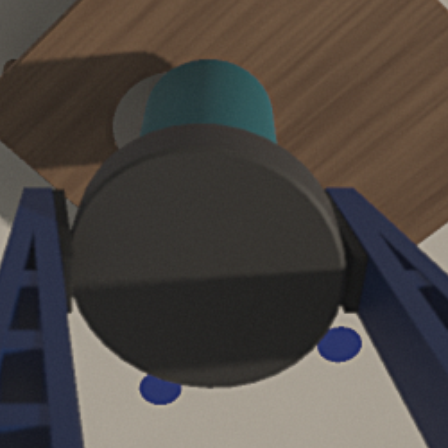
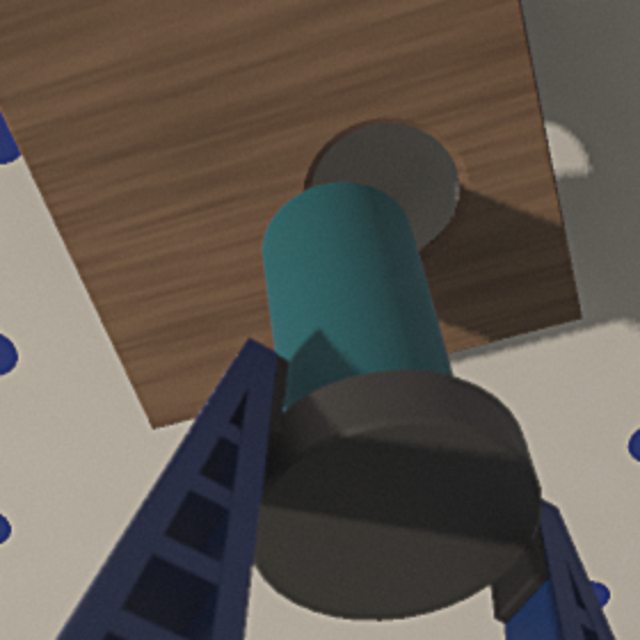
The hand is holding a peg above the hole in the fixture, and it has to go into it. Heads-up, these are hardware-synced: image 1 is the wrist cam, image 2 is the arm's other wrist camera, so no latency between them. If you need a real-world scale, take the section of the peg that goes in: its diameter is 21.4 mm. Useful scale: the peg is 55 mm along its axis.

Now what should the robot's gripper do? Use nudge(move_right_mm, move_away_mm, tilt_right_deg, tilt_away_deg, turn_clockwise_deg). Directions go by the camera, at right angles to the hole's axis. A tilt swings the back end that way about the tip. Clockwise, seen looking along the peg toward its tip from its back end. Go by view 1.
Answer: nudge(-6.5, 4.7, 7, 5, 0)
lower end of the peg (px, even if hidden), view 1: (208, 115)
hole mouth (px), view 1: (172, 129)
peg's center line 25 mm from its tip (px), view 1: (205, 174)
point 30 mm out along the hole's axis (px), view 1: (189, 210)
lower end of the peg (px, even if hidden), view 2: (336, 242)
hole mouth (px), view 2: (386, 197)
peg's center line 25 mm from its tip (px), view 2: (360, 356)
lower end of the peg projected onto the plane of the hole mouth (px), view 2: (334, 216)
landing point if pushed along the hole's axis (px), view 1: (202, 97)
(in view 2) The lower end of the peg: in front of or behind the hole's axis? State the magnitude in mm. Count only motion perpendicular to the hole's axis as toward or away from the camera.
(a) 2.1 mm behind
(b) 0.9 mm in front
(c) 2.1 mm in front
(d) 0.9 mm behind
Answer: a
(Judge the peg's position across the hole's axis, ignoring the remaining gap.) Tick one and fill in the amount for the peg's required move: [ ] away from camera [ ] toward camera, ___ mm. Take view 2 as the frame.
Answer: Toward camera, 2.1 mm
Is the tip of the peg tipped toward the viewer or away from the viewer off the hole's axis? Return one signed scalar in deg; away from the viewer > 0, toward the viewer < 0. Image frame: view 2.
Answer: -7
